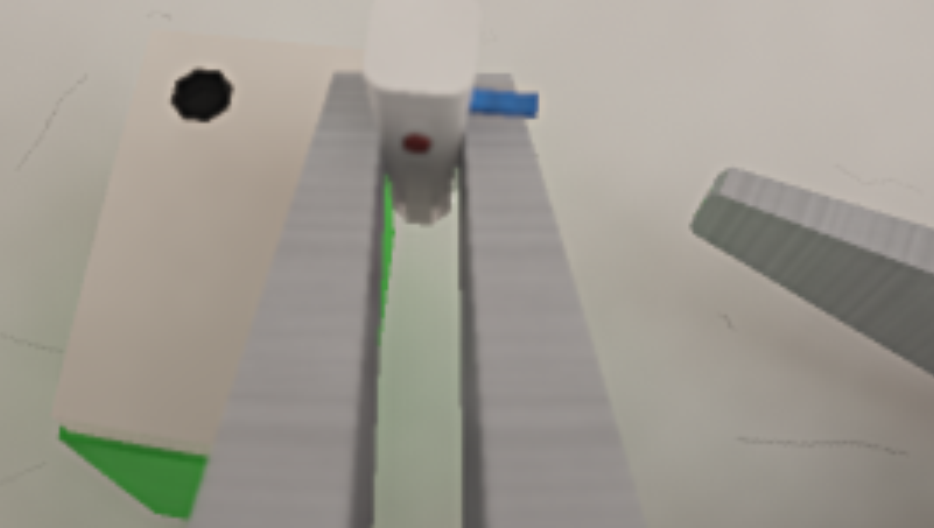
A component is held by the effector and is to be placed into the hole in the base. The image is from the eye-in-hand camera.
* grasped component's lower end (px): (422, 199)
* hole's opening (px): (201, 95)
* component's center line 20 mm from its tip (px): (422, 114)
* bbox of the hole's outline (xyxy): [172, 69, 231, 120]
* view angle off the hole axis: 33 degrees
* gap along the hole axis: 11.3 mm
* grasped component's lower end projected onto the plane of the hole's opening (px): (422, 237)
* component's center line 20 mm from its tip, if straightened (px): (423, 114)
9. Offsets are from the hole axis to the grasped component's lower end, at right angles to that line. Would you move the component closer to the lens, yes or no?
No
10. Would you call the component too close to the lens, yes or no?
Yes
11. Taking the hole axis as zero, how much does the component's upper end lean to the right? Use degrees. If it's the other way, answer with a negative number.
0
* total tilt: 0 degrees
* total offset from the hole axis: 36.8 mm
